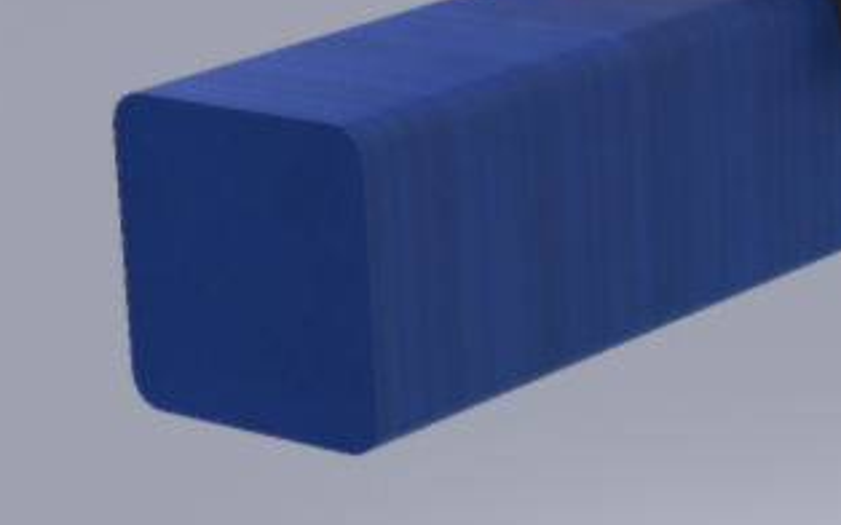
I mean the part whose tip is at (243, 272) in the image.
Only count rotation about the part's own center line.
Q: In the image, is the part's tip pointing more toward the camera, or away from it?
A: Toward
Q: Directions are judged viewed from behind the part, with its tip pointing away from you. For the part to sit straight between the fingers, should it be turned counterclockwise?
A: No
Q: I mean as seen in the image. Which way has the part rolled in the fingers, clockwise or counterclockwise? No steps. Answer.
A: Clockwise
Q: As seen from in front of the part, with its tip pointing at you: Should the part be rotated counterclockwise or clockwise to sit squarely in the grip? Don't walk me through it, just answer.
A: Counterclockwise
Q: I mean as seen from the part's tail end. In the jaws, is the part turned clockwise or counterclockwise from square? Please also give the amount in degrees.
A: 22° counterclockwise
